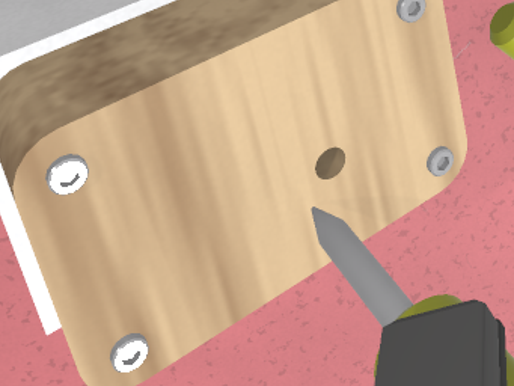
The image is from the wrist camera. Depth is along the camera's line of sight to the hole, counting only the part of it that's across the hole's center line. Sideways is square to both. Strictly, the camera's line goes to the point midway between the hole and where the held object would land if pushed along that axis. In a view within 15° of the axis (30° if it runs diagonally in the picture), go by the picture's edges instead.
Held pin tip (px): (313, 208)
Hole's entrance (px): (330, 163)
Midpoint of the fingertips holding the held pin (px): (477, 370)
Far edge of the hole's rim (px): (339, 172)
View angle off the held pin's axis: 41°
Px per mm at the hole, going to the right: 7.9
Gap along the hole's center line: 0.0027 m
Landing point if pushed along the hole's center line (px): (304, 198)
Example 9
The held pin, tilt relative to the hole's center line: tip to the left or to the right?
Right
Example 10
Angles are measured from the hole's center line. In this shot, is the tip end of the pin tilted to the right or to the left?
It's tilted to the right.
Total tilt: 2°
